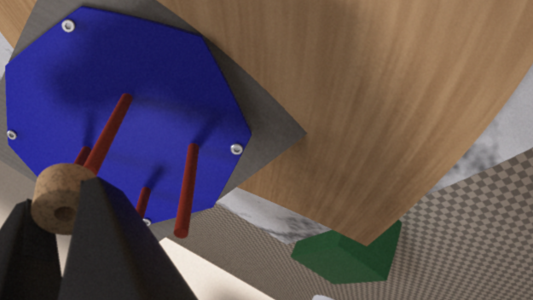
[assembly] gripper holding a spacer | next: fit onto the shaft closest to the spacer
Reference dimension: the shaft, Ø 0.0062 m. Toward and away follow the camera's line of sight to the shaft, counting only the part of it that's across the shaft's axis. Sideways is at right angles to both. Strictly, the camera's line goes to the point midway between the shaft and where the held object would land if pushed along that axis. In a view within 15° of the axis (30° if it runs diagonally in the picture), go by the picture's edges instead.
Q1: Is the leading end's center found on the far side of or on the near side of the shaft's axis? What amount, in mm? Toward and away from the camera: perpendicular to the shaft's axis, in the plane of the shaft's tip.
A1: near side, 2.9 mm

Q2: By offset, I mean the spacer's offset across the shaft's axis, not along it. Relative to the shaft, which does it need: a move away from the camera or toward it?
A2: away

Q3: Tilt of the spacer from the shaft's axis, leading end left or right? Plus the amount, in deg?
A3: left, 16°

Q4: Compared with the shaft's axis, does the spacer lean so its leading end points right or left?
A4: left
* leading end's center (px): (68,187)
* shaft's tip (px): (89,171)
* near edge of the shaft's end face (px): (92,166)
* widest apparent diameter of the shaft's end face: 16 px
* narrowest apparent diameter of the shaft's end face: 12 px
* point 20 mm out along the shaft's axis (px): (71,208)
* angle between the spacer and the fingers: 21°
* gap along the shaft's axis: 14.5 mm
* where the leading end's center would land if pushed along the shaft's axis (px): (81,161)
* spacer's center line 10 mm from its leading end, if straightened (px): (57,207)
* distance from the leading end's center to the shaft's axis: 5.1 mm
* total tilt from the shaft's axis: 16°
